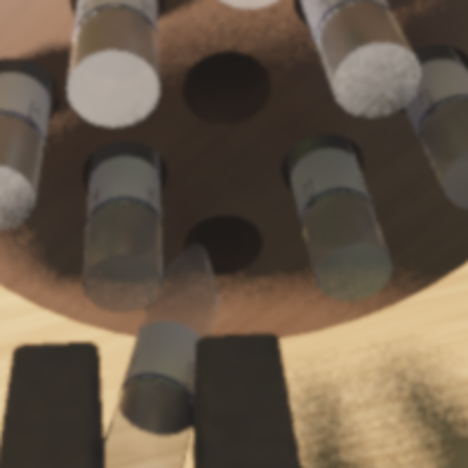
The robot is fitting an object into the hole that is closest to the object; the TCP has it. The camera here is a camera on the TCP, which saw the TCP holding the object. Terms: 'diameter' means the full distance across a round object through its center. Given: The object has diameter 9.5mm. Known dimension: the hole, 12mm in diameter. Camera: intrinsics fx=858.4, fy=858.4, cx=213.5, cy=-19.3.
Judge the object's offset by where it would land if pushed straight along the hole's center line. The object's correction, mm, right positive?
3.9 mm
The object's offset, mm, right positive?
-3.9 mm
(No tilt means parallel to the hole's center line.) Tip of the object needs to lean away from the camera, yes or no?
No
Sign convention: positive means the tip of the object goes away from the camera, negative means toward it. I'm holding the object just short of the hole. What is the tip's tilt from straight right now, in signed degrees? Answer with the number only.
2.8
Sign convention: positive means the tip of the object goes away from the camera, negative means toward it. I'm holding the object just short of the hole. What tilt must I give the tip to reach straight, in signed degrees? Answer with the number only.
-2.8
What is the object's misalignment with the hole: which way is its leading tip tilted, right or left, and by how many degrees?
Right, 13.9 degrees
